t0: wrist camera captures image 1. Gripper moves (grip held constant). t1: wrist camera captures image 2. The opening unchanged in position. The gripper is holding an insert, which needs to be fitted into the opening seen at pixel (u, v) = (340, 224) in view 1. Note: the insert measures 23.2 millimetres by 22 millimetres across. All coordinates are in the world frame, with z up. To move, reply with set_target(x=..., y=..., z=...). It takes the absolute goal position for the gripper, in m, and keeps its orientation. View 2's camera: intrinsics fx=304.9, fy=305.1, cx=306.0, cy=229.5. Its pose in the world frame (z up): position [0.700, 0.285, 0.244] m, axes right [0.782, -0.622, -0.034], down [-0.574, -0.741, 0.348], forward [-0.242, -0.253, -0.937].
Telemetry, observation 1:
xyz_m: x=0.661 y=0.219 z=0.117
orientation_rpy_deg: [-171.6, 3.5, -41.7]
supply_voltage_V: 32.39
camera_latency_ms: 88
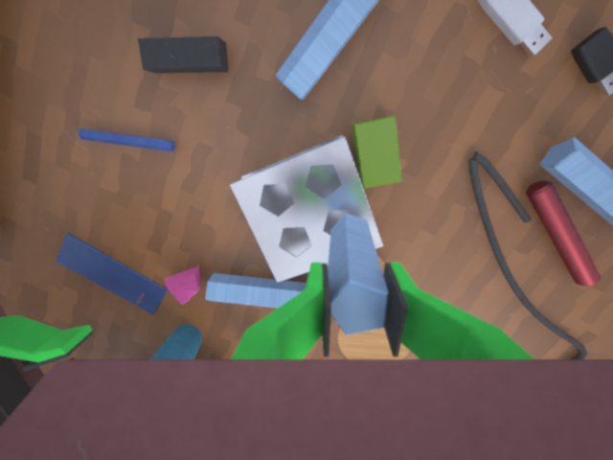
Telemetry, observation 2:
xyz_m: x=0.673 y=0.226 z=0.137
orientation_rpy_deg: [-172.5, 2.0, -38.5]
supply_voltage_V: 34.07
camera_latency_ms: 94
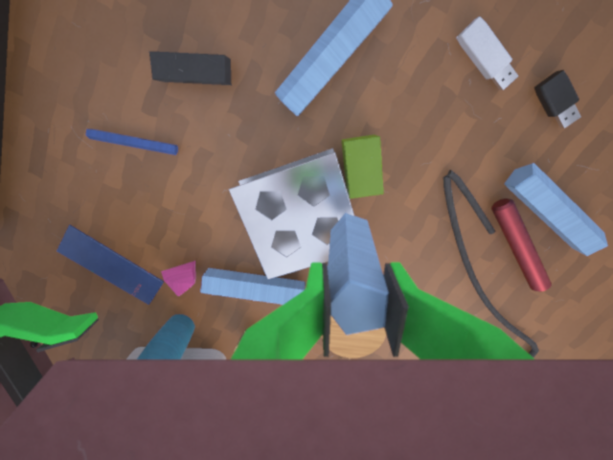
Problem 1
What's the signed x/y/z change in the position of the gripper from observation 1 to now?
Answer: x=0.012 y=0.007 z=0.020

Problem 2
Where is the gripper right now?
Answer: x=0.673 y=0.226 z=0.137

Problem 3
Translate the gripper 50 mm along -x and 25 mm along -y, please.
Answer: set_target(x=0.623, y=0.201, z=0.137)
